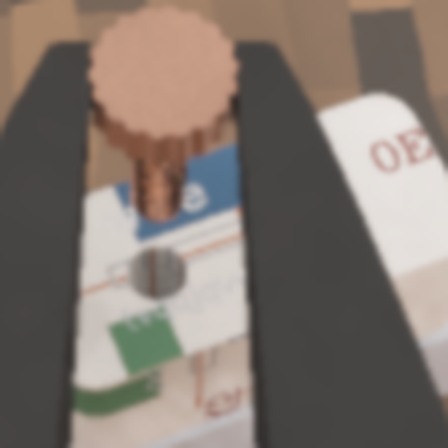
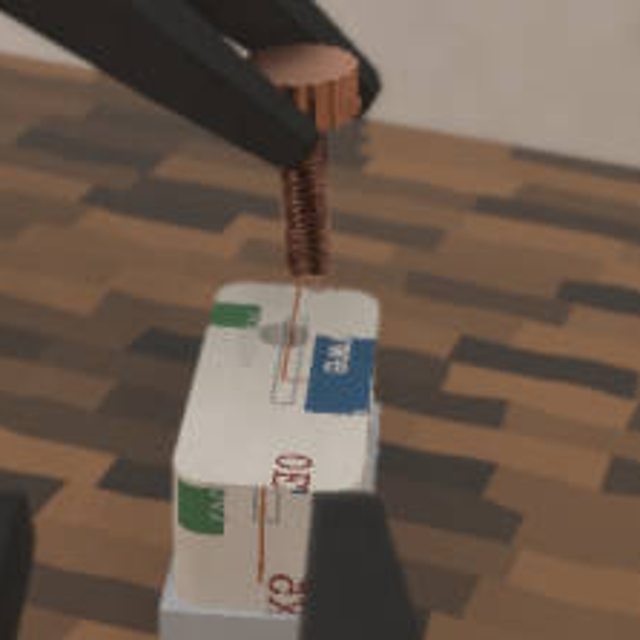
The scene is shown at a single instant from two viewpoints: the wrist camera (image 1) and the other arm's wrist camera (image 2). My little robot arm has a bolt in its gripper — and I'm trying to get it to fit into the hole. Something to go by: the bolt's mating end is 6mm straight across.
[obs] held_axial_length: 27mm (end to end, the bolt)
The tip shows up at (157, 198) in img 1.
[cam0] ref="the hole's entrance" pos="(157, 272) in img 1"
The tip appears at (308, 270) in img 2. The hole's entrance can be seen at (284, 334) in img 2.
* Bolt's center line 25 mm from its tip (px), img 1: (163, 81)

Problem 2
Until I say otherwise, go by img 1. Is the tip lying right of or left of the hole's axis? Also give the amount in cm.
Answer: Right, 0.01 cm

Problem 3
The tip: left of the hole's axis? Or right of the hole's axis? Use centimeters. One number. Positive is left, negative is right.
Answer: -0.01
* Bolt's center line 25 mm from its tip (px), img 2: (298, 81)
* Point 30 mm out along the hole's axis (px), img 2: (291, 119)
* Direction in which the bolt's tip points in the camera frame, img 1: [-0.02, 0.60, 0.80]
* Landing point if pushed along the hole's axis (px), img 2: (305, 341)
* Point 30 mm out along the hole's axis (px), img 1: (156, 121)

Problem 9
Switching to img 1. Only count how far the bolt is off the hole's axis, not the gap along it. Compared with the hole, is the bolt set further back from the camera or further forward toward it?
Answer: Further back

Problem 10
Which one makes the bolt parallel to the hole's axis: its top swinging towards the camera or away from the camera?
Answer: Away

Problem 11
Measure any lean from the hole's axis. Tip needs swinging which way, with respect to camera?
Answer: Toward the camera.
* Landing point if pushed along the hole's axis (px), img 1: (157, 247)

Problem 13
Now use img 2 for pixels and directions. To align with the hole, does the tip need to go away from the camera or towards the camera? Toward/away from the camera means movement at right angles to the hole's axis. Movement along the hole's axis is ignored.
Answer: Away

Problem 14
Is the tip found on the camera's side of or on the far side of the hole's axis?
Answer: Camera's side
